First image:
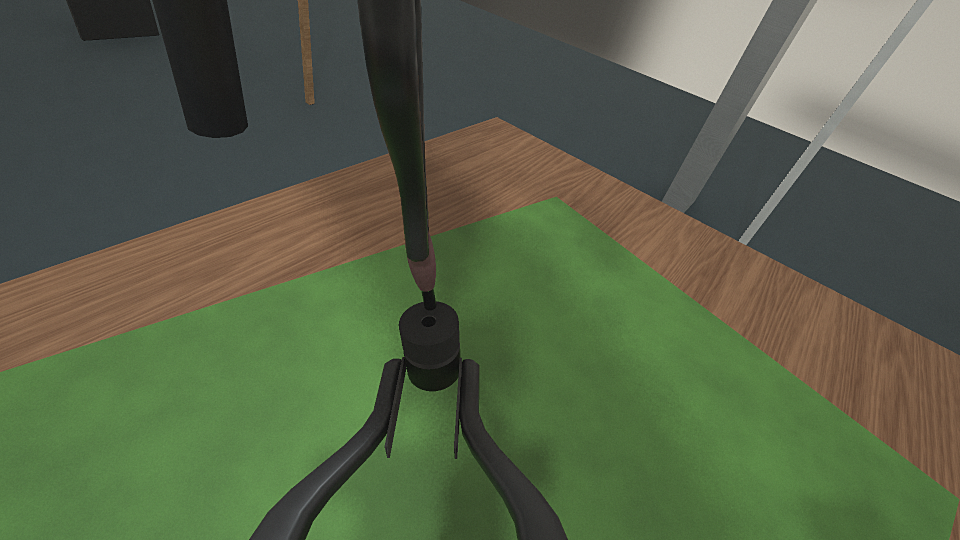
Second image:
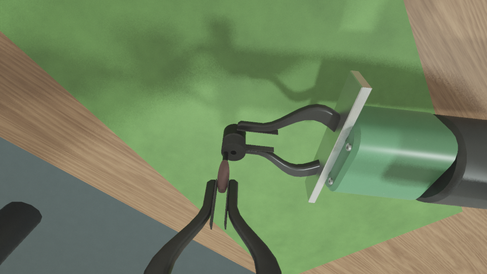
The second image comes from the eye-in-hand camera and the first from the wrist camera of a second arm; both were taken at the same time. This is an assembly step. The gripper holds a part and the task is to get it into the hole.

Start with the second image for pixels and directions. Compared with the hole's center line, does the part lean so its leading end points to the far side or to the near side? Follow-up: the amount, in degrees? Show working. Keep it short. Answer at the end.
If it were straight, the part would be seen about 45° from end-on
It's seen about 48° from end-on
Its rear end leans 48 - 45 = 3° to the far side, so its leading end points to the near side
=> Near side, 3°
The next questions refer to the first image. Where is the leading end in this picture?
[430, 306]
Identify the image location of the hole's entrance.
[428, 321]
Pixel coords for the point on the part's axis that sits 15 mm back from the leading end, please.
[423, 267]
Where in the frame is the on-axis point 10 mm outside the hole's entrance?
[425, 295]
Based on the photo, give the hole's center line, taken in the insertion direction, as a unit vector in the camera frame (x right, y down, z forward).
[0.00, 0.76, 0.66]
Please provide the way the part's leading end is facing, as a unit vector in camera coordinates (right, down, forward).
[0.06, 0.75, 0.65]
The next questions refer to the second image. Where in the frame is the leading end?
[225, 153]
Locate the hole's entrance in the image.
[233, 152]
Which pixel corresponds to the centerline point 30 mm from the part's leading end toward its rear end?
[221, 190]
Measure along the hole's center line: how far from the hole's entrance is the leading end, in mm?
0.7 mm
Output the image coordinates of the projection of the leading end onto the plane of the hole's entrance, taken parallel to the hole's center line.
[225, 152]
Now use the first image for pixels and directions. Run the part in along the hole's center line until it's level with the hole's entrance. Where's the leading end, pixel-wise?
[430, 308]
